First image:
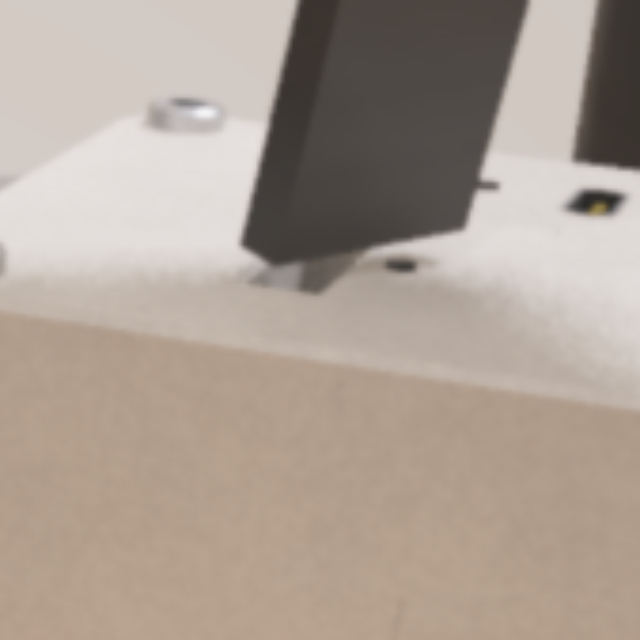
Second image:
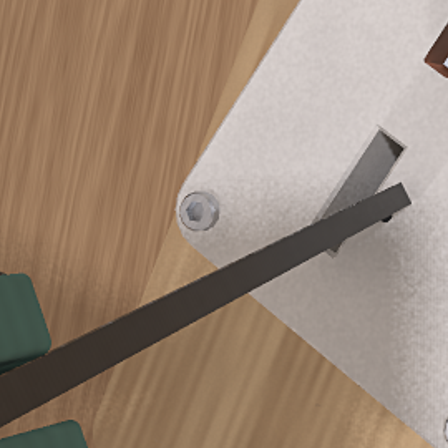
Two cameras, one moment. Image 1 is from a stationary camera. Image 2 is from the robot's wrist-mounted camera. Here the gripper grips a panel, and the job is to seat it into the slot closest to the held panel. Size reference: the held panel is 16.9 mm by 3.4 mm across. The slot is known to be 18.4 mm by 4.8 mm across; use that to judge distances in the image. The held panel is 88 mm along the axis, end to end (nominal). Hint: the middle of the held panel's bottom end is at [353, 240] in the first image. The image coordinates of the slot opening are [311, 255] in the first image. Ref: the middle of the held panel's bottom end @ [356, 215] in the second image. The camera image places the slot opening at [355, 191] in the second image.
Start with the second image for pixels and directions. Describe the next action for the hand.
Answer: Swing the panel's back end 11 deg up in the image, pivoting on its tip. Roll it 31 deg counterclockwise, as seen from its back end. Move the panel 3.5 mm up in the image and 1.1 mm away from the camera. Then guide it straight in.
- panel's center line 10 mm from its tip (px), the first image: [392, 90]
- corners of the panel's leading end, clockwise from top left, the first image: [237, 247], [428, 212], [465, 233], [273, 269]
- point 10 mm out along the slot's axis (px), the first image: [332, 100]
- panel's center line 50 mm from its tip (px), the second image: [153, 319]
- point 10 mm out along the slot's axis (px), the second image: [321, 192]
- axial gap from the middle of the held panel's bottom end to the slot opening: 1.9 mm
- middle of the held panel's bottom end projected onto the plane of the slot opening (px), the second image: [362, 215]
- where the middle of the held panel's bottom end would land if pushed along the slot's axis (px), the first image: [349, 269]
